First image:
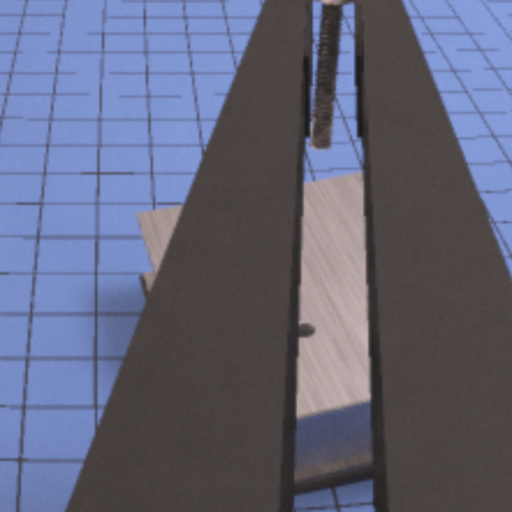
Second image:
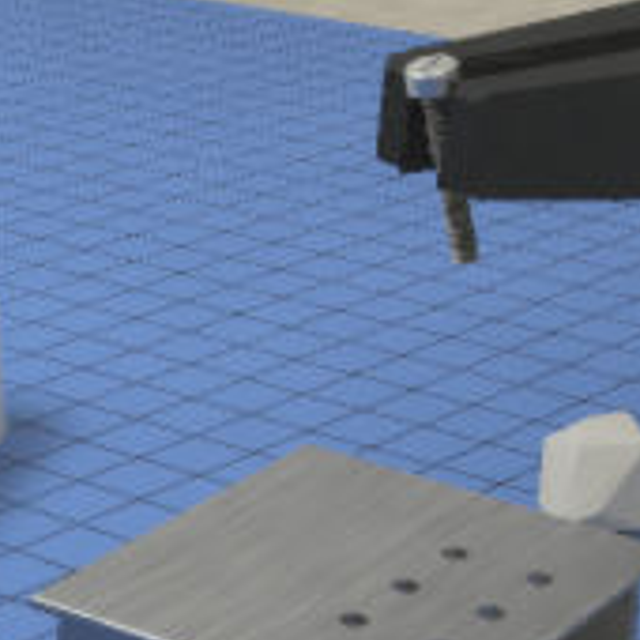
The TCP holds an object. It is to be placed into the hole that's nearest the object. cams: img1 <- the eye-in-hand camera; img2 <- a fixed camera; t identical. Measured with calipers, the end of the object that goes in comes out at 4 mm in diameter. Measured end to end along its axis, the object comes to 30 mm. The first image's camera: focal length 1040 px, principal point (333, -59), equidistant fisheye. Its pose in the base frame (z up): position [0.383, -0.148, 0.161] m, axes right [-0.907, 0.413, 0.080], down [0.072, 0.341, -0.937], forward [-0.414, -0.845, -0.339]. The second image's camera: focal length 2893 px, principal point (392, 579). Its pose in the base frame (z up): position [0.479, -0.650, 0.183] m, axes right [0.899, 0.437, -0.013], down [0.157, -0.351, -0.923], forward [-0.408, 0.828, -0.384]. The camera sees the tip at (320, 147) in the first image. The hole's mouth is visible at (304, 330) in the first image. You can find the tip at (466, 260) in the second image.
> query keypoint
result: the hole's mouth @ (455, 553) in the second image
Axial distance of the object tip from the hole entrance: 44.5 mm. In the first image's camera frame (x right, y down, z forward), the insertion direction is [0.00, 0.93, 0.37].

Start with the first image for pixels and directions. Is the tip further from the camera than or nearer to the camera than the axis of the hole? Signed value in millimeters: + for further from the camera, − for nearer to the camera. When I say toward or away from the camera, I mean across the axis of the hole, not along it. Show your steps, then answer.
The first image: tip at (320, 147), hole at (304, 330)
The second image: tip at (466, 260), hole at (455, 553)
Let g be the gap along the axis, d the offset away from the first image's camera, and s the offset to the right in the first image
s ≈ 3.4 mm
In the first image it looks 31.9 mm out along the axis: 0.73 g + 0.68 d - 0.01 s = 31.9
In the second image it looks 41.8 mm out along the axis: 0.91 g - 0.29 d + 0.3 s = 41.8
Solving: g = 44.5 mm, d = -0.9 mm
Answer: -0.9
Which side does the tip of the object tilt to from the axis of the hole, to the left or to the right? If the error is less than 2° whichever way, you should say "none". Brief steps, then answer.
Tip at (320, 147)
20 mm back along its center line: (329, 35)
If it were straight, that would be at (319, 45)
The difference has a component of 10.8 px to the right
At about 5.95 px/mm, that's 10.8 / 5.95 = 1.8 mm
Its tail end leans asin(1.8 / 20) = 5° that way, so its tip points to the left
Answer: Left
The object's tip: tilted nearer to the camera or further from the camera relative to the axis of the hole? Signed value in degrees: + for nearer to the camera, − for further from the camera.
14
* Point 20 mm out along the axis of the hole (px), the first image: (302, 252)
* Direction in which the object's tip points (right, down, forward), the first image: [-0.08, 0.99, 0.13]
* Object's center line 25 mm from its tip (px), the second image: (436, 96)
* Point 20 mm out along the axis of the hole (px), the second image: (464, 428)
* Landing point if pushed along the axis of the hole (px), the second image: (445, 544)
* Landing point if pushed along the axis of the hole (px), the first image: (321, 333)
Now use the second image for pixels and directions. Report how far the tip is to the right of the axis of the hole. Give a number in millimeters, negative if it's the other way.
-1.6
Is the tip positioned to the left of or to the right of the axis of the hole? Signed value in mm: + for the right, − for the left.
-1.6
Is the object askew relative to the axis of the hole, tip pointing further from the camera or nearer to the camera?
Further
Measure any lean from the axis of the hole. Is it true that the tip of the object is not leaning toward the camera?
Yes
